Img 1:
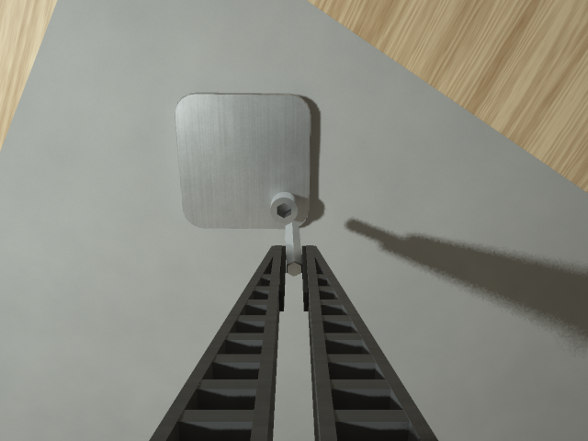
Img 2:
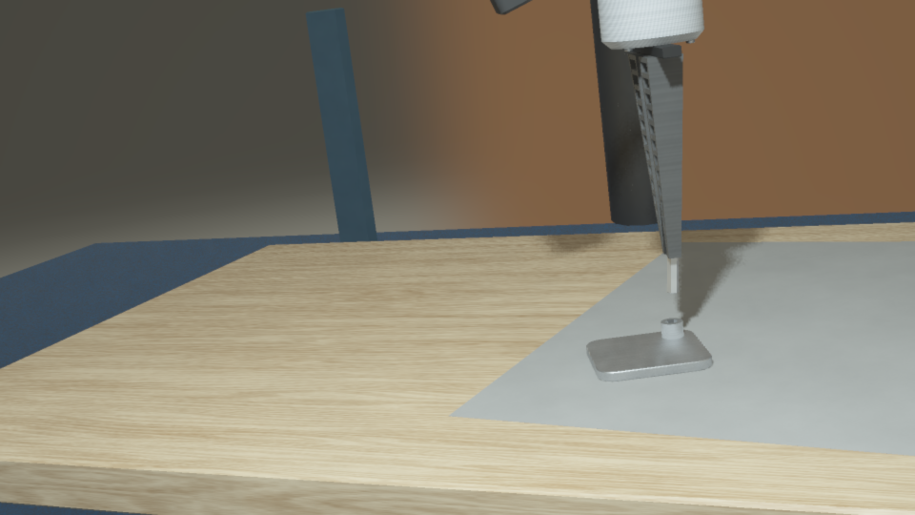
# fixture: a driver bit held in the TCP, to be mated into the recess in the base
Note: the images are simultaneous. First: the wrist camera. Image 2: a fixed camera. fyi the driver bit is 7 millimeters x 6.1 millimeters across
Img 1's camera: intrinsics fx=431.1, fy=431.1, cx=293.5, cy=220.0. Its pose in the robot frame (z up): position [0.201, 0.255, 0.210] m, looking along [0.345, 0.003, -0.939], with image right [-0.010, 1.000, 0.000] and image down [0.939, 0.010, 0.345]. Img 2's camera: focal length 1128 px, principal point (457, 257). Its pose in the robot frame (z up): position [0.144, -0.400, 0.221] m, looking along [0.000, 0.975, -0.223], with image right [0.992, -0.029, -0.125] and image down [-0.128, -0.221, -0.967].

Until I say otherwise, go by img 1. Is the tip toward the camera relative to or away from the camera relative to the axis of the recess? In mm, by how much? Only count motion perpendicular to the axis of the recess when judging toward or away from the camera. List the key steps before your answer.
Img 1: tip at (292, 228), recess at (284, 210)
Img 2: tip at (672, 292), recess at (671, 321)
Let g be the gap along the axis, d the offset away from img 1's camera, and s the offset to the right in img 1
s ≈ 4.0 mm
In img 1 it looks 7.8 mm out along the axis: 0.32 g + 0.95 d - 0.03 s = 7.8
In img 2 it looks 17.2 mm out along the axis: 0.96 g + 0.05 d + 0.29 s = 17.2
Solving: g = 16.6 mm, d = 2.8 mm
Answer: away, 2.8 mm

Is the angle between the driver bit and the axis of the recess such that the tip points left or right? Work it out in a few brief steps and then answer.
Tip at (292, 228)
30 mm back along its center line: (294, 264)
If it were straight, that would be at (291, 257)
The difference has a component of 2.6 px right
At about 2.65 px/mm, that's 2.6 / 2.65 = 1.0 mm
Its rear end leans asin(1.0 / 30) = 2° that way, so its tip points left
Answer: left

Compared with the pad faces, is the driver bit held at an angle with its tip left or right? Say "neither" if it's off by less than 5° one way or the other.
neither

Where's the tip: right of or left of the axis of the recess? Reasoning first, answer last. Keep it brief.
Tip at (292, 228), recess at (284, 210)
Gap along the axis ≈ 16.6 mm
Pushed straight in, it lands at (292, 216)
Its miss has a component of 8.4 px right
Scale that way ≈ 2.1 px/mm
Offset = 8.4 / 2.1 = 4.0 mm
Answer: right

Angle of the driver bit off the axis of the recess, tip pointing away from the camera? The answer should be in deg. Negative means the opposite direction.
-6

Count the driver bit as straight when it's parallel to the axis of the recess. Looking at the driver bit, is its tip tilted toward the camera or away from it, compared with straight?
toward
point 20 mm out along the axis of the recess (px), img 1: (283, 225)
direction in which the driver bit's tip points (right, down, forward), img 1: [-0.03, -0.43, 0.90]
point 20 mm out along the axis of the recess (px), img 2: (668, 289)
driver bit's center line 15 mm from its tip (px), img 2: (672, 268)
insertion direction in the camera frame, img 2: [0.12, 0.97, 0.22]
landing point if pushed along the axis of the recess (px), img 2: (674, 318)

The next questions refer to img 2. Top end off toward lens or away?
away

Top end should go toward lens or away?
toward

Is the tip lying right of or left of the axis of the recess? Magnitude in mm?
right, 2.1 mm

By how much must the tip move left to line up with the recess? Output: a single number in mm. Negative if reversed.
2.1
